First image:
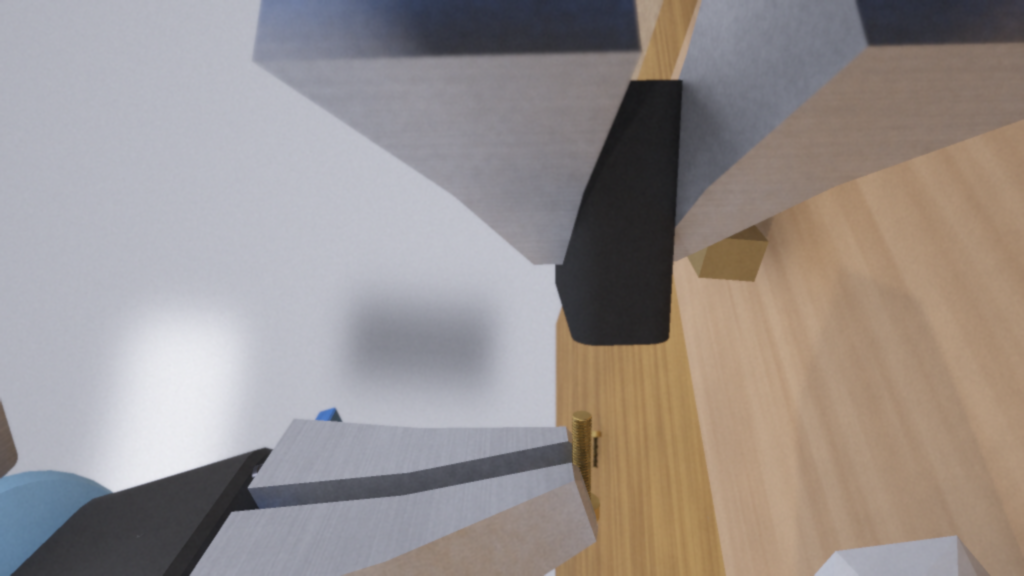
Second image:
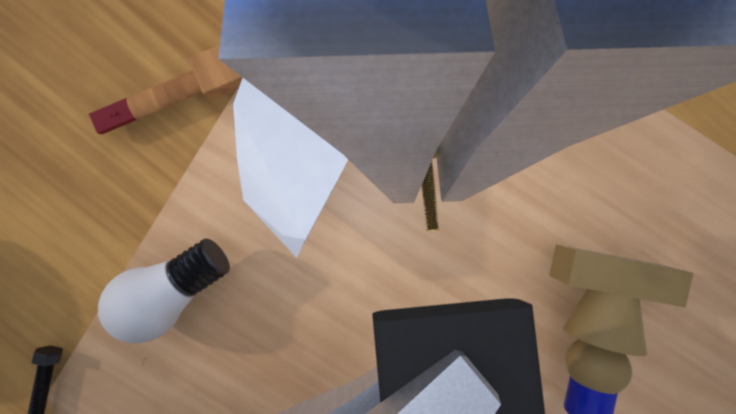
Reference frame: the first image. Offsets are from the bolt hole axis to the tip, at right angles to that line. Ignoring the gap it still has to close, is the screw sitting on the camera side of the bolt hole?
Yes

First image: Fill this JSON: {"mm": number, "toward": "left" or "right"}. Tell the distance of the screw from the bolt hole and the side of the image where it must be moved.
{"mm": 4.1, "toward": "right"}

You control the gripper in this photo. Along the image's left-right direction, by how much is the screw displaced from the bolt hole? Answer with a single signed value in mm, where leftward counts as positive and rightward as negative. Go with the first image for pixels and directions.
+4.1 mm
